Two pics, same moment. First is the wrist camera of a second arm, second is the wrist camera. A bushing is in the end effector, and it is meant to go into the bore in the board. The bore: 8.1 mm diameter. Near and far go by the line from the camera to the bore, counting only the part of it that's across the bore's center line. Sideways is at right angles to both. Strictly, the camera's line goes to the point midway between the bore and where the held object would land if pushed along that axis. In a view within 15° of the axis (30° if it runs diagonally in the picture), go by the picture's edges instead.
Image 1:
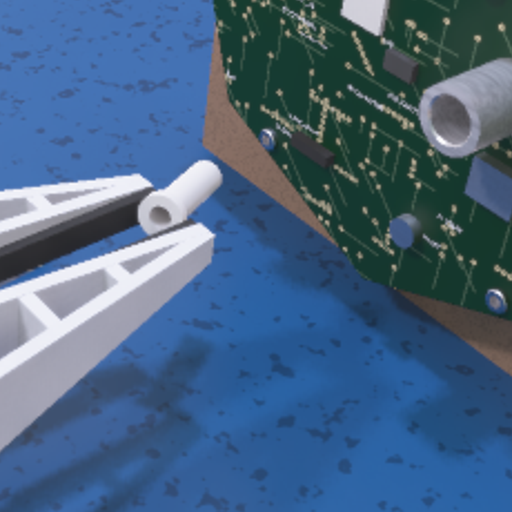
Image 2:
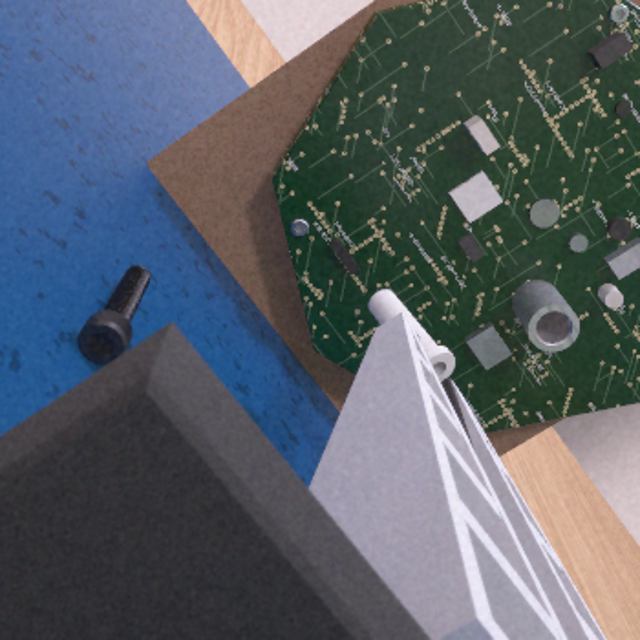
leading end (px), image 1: [205, 176]
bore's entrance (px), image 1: [448, 120]
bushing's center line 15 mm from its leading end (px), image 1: [173, 205]
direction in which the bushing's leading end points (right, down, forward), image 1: [0.49, -0.39, 0.78]
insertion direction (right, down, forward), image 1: [0.84, -0.35, 0.41]
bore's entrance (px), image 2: [553, 328]
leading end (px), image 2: [381, 301]
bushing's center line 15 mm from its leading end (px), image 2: [420, 349]
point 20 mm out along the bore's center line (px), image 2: [585, 374]
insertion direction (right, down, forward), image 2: [0.00, -0.22, 0.98]
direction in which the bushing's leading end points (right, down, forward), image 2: [-0.42, -0.44, 0.79]
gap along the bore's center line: 16 mm
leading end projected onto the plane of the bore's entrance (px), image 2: [374, 270]
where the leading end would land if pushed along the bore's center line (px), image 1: [273, 148]

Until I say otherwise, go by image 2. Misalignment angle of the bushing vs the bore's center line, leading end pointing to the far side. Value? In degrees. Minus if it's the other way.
-25

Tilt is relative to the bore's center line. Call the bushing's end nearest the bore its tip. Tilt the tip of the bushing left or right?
Right

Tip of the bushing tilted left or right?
Left

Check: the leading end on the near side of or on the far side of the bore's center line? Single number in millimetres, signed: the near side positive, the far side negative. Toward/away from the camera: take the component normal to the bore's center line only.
+31

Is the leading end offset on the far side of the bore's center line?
no
